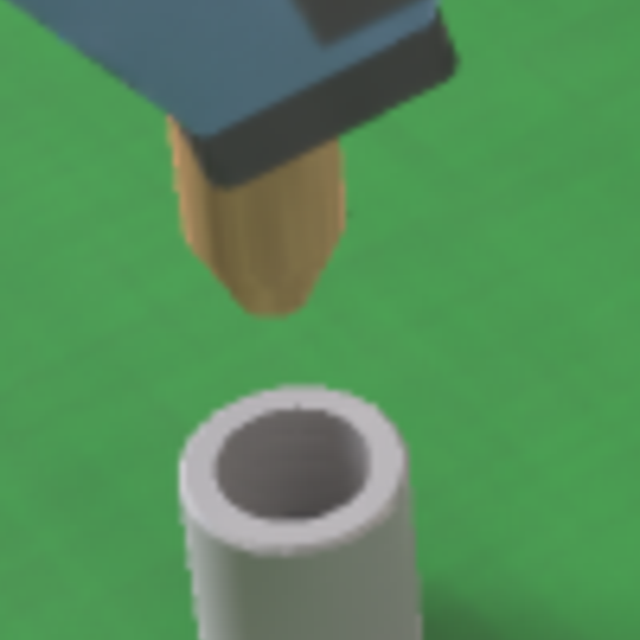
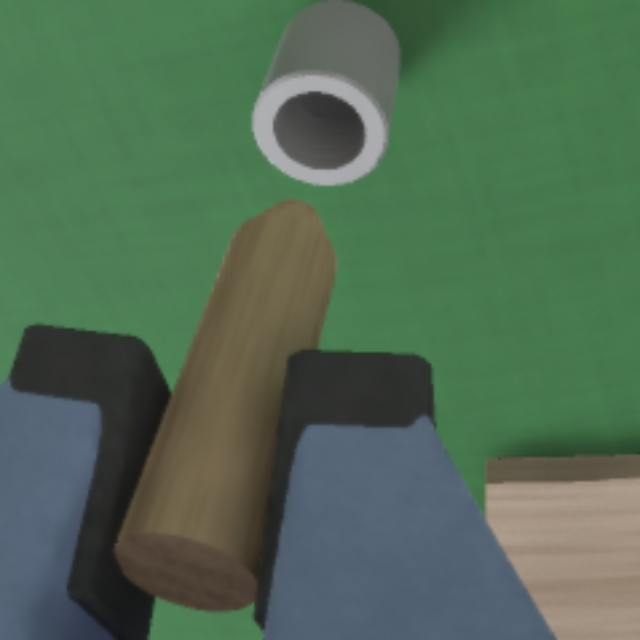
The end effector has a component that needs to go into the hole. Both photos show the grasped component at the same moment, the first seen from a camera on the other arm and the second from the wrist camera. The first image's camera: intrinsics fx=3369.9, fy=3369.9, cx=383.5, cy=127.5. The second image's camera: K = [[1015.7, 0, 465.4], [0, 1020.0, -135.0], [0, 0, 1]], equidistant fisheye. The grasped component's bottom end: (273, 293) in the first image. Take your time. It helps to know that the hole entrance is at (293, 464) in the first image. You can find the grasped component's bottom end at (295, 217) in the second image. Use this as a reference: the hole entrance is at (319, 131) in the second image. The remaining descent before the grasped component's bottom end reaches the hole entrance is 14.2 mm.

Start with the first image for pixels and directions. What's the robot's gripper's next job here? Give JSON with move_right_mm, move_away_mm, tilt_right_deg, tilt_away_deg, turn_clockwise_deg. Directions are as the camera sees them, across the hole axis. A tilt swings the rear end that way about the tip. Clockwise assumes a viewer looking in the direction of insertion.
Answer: {"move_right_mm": 0.1, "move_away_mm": 0.0, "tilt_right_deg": 1, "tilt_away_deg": -2, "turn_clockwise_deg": 0}
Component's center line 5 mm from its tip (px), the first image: (266, 227)
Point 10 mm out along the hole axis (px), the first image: (280, 345)
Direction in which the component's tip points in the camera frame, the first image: [0.07, 0.78, 0.63]
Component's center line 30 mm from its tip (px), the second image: (214, 479)
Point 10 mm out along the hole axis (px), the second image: (303, 189)
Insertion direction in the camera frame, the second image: [0.02, -0.31, 0.95]
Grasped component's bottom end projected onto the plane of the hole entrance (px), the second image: (318, 132)
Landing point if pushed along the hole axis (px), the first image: (292, 463)
